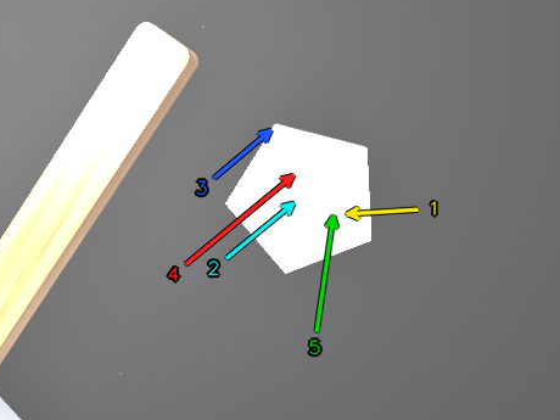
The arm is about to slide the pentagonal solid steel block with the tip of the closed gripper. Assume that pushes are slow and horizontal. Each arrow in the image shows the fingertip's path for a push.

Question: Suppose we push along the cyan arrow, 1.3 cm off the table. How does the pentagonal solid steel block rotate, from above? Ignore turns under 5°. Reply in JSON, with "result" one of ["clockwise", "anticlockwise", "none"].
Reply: {"result": "none"}
